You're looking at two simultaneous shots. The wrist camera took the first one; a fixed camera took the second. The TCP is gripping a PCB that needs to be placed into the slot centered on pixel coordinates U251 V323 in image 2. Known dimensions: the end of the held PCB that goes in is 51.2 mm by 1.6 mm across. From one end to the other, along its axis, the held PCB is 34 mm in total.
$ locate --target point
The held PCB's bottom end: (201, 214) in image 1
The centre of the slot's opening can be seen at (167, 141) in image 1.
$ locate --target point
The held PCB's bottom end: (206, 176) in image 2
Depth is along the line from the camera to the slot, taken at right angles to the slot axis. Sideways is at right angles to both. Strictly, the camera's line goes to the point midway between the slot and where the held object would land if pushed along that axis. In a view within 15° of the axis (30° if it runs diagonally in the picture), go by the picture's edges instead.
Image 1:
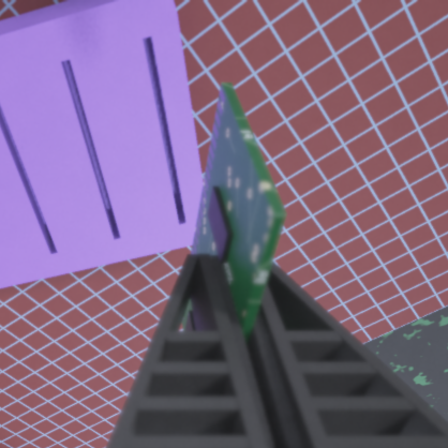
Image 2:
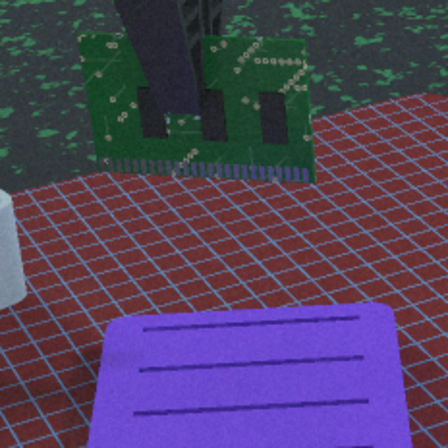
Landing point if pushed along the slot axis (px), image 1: (170, 110)
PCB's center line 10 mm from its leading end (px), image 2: (201, 136)
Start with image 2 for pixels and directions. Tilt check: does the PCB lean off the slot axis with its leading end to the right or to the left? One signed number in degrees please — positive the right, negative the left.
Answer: 1.4
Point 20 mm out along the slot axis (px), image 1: (180, 191)
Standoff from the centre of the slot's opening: 38.2 mm
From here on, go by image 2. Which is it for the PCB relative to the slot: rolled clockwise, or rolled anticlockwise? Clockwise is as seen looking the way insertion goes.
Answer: Clockwise
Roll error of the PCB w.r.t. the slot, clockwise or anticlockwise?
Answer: Clockwise
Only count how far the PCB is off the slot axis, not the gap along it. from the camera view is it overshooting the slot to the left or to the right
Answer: to the left
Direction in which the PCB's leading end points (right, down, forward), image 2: [0.07, 0.85, 0.53]
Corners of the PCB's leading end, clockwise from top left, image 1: (220, 85), (230, 85), (187, 310), (180, 310)
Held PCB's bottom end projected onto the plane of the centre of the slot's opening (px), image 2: (219, 320)
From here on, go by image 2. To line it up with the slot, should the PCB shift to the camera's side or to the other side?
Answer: the camera's side
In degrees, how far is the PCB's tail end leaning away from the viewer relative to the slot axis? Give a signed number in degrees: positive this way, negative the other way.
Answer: -1.3
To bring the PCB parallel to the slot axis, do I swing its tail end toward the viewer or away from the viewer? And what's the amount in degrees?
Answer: 1.3 degrees away
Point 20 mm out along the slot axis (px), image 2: (245, 249)
